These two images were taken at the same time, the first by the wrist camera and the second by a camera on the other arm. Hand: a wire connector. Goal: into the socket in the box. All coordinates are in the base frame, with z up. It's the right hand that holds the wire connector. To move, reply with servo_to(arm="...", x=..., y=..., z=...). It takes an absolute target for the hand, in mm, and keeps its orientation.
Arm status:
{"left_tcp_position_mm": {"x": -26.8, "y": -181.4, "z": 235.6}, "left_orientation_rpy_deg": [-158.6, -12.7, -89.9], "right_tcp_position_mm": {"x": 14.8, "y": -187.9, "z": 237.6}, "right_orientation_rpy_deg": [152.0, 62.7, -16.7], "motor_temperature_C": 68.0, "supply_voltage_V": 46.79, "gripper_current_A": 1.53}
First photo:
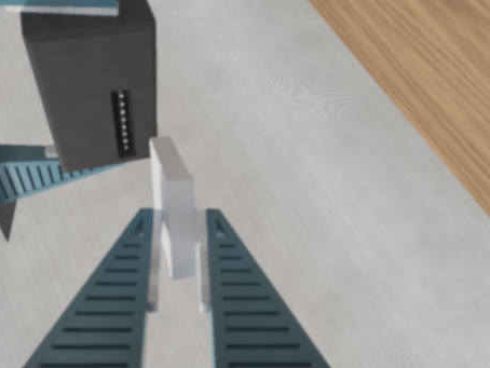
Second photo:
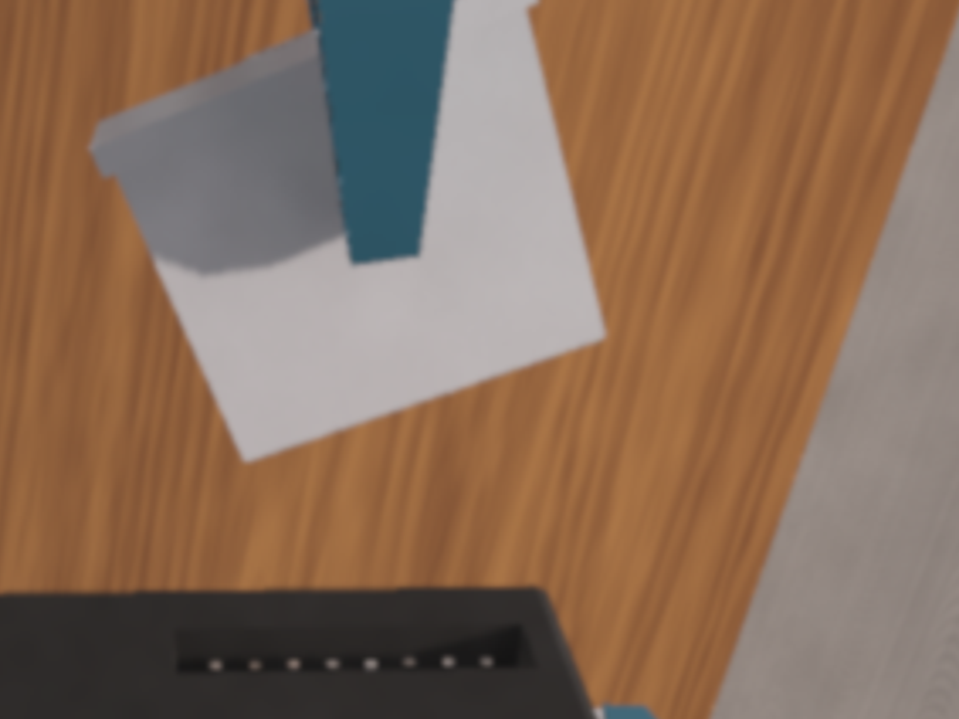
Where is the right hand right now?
{"x": 14.8, "y": -187.9, "z": 237.6}

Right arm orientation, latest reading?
[152.0, 62.7, -16.7]

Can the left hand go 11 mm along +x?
servo_to(arm="left", x=-15.8, y=-181.4, z=235.6)
